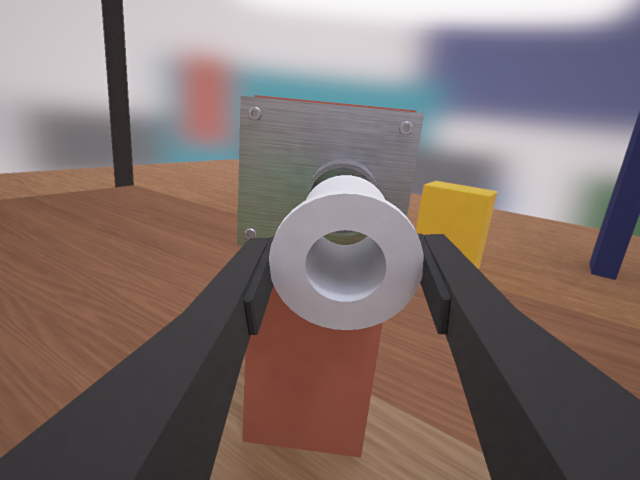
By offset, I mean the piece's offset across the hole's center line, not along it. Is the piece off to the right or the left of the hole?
It's off to the right.
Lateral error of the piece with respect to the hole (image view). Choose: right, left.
Right
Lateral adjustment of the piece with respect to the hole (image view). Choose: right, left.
Left
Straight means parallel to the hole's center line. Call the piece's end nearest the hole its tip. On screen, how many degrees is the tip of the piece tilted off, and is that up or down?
7°, up
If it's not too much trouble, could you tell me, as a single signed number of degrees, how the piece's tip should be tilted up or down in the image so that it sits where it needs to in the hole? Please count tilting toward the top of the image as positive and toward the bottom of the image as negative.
-7°
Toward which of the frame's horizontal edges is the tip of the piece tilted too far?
Toward the top edge
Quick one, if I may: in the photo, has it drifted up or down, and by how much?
Up, 2 mm
